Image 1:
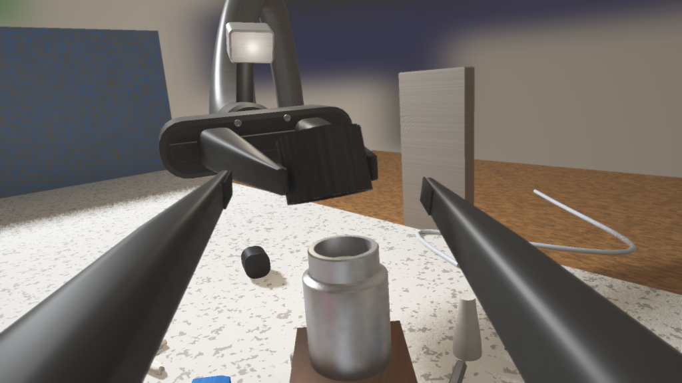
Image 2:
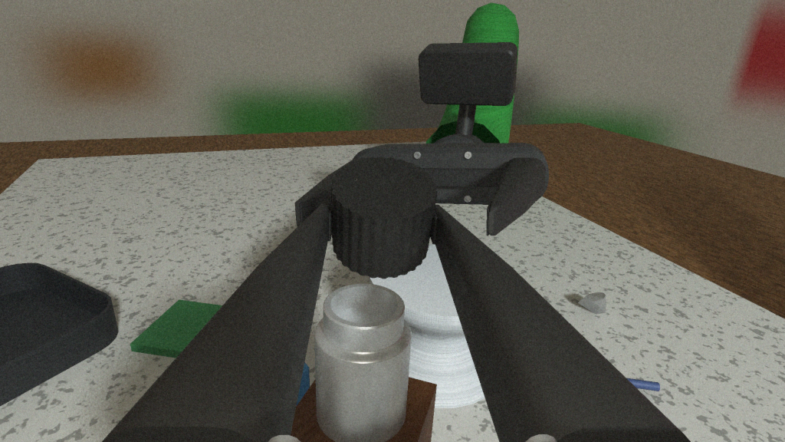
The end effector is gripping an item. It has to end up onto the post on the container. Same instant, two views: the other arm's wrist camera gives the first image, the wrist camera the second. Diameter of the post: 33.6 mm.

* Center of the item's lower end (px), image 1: [330, 197]
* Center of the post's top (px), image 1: [342, 246]
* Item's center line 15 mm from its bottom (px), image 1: [323, 164]
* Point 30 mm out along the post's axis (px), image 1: [338, 184]
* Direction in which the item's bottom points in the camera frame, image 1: [0.19, 0.98, -0.05]
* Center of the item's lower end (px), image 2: [380, 243]
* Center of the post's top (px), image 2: [364, 303]
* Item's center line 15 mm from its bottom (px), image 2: [382, 214]
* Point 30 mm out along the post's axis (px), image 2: [365, 237]
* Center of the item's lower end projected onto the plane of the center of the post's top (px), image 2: [378, 298]
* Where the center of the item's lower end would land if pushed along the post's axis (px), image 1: [334, 251]
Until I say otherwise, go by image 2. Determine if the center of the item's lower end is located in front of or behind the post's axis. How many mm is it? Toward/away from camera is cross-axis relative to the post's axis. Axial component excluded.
Behind, 4.2 mm
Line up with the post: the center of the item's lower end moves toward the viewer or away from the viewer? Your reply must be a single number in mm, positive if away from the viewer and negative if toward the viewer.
-4.2
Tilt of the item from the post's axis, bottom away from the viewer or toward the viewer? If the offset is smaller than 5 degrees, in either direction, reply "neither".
Away
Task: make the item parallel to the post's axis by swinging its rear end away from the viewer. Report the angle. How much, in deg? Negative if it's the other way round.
18
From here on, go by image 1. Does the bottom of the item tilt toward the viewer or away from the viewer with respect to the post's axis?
Toward
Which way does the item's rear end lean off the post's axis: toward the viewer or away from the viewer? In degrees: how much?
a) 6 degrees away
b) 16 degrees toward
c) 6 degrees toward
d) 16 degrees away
d
